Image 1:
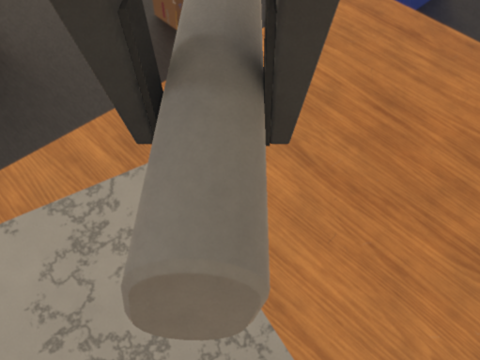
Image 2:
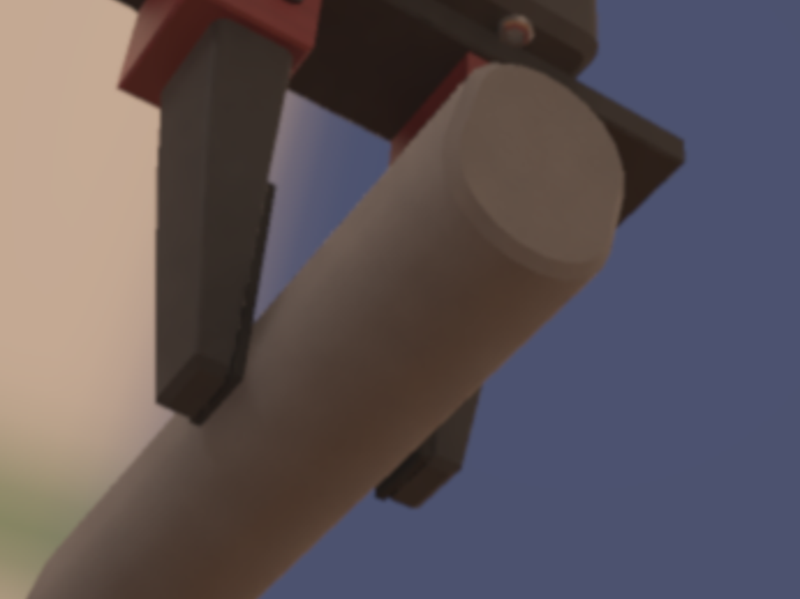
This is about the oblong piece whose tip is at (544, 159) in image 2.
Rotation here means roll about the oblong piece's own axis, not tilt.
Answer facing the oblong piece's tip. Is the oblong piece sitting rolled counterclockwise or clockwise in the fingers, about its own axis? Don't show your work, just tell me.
Clockwise
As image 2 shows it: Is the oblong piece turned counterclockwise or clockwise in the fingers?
Clockwise
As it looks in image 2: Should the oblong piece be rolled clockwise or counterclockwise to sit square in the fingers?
Counterclockwise
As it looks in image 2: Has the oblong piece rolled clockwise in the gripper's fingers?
Yes
